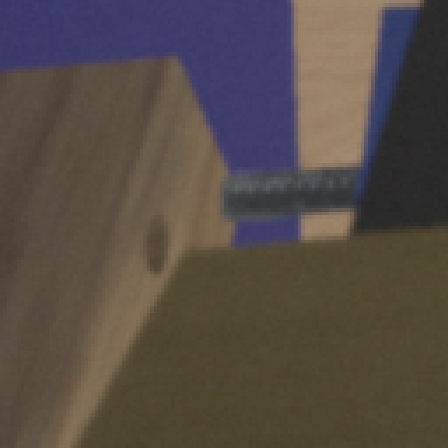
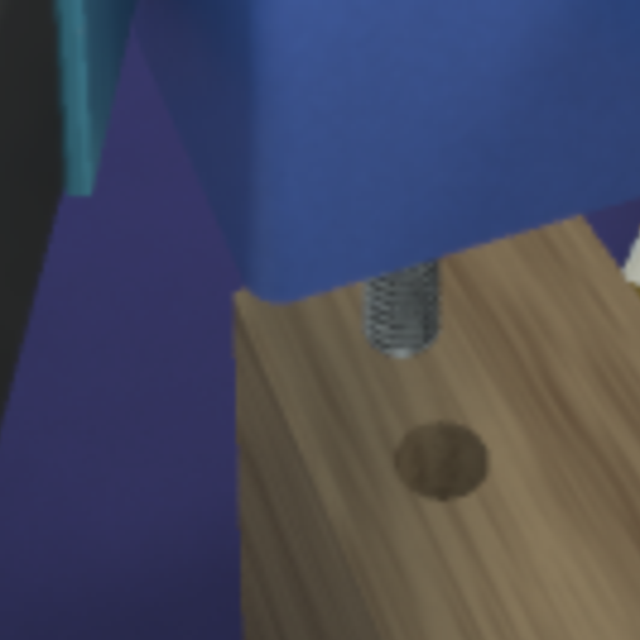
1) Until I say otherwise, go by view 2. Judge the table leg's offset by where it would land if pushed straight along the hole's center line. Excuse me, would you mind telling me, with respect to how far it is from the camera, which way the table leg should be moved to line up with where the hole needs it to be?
Nearer the camera
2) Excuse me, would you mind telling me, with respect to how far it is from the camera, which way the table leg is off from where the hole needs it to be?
Too far from the camera
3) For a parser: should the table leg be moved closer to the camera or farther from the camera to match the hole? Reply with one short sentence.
It should be moved closer to the camera.
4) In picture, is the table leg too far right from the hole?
No
